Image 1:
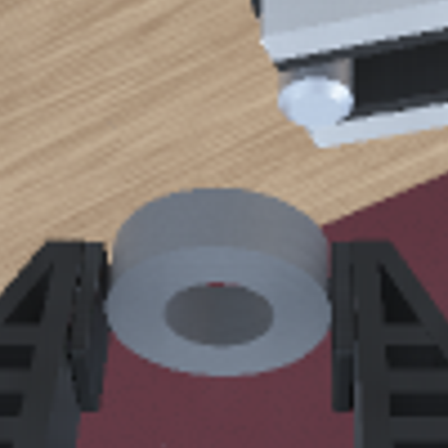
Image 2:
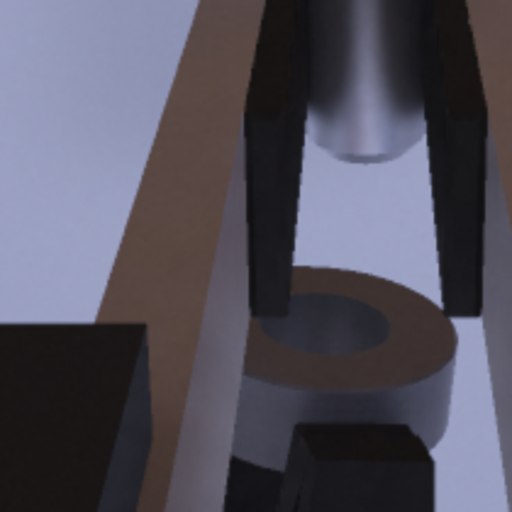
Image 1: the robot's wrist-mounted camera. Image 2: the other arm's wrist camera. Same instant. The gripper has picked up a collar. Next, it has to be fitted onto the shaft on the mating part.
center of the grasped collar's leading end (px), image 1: (221, 256)
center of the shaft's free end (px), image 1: (315, 111)
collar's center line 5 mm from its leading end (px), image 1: (220, 291)
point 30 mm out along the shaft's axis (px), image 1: (317, 321)
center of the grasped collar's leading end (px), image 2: (324, 322)
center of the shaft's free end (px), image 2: (365, 147)
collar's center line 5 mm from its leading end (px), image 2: (319, 371)
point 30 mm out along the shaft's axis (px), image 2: (365, 464)
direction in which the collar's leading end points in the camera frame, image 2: [0.09, -0.95, -0.29]
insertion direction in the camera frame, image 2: [0.00, -0.95, -0.32]
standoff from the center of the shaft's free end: 21.7 mm
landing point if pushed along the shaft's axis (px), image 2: (322, 103)
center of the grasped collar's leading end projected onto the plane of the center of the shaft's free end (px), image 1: (227, 108)
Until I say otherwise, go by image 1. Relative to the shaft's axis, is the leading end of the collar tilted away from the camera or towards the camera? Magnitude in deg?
5.7° away
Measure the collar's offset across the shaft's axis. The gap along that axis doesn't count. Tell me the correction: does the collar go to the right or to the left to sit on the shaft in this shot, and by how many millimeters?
To the right, 11.0 millimeters
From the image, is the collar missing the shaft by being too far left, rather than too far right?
Yes
